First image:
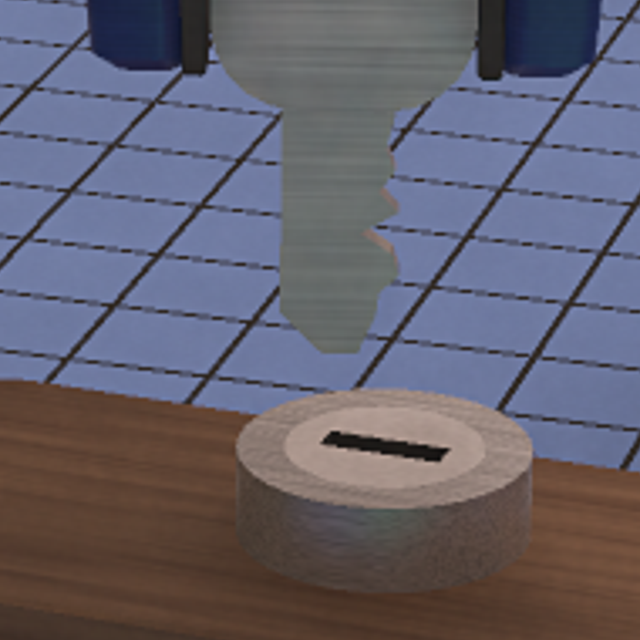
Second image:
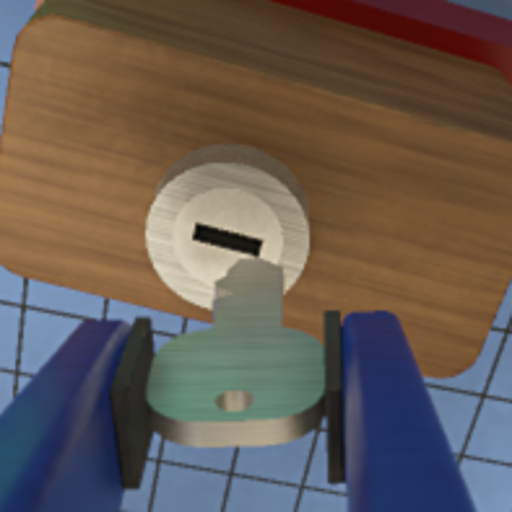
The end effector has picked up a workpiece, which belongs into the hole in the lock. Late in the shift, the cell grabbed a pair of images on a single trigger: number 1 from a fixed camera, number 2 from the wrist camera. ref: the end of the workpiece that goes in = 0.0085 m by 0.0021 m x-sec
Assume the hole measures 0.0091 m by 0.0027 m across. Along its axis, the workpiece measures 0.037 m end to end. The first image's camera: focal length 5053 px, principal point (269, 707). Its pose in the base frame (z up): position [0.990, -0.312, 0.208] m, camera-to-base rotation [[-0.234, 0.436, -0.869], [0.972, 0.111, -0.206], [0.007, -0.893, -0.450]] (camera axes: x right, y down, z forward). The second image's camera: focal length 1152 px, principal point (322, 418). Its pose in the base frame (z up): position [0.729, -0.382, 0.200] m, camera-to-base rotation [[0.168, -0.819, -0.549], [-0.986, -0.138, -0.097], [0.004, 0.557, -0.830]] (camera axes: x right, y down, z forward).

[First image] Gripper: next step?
Turn the workpiece 18.0° clockwise, as seen from its back end. Move the workpiece 3.3 mm right. Then slide it straight in.
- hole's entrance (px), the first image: (384, 447)
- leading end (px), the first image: (339, 348)
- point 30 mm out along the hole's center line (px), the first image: (392, 51)
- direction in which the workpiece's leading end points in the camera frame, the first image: [-0.01, 0.90, 0.44]
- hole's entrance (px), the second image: (227, 239)
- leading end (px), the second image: (250, 265)
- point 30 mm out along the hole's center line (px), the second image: (210, 356)
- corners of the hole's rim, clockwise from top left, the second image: (196, 222), (264, 239), (258, 257), (191, 240)
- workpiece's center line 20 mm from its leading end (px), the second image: (242, 346)
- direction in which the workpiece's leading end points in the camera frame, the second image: [-0.01, -0.57, 0.82]
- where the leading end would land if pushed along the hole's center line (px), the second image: (253, 239)
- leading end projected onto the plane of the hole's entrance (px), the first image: (338, 445)
